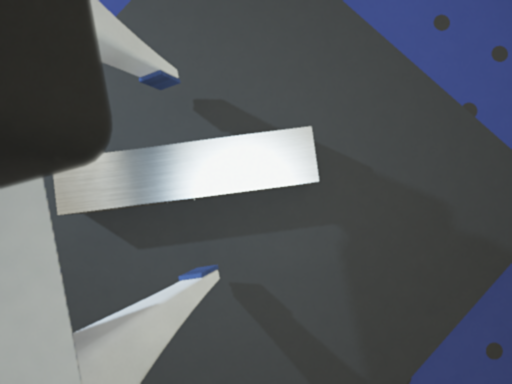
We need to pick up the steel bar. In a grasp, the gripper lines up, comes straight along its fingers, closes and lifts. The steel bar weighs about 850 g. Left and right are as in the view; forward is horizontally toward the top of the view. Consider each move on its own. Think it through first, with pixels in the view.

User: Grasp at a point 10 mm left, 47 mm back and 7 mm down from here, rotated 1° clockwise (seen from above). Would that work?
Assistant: Open fingertips: (157, 171) and (187, 348)
Their height above the table: 8 mm
Way in: a finger hits the steel bar at (121, 171).
Answer: No.

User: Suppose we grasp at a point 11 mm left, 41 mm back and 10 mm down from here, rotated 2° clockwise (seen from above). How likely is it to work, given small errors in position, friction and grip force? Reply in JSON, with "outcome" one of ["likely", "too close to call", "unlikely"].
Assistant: Open fingertips: (158, 162) and (186, 336)
Their height above the table: 5 mm
Way in: a finger hits the steel bar at (118, 161).
Answer: {"outcome": "unlikely"}

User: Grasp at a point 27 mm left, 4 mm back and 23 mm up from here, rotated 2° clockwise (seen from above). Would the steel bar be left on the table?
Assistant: Open fingertips: (108, 78) and (141, 282)
Their height above the table: 38 mm
Way in: clear.
Between the pads: nothing. They close 8 mm short of it.
Answer: Yes

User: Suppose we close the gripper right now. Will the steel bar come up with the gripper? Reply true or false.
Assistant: Open fingertips: (170, 87) and (207, 266)
Their height above the table: 15 mm
Way in: clear.
The fingers overlap it by 16 mm from their tips.
Width at the pads: 30 mm
Once gripped, the pads press on it head-on.
Weight: about 850 g
Center of mass: (189, 172)
The pads can hold that.
Answer: true

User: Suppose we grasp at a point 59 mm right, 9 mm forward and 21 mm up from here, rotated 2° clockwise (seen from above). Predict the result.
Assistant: Open fingertips: (282, 55) and (318, 255)
Their height above the table: 36 mm
Way in: clear.
Between the pads: nothing. They close 7 mm short of it.
Answer: The fingers miss it, and close on air.
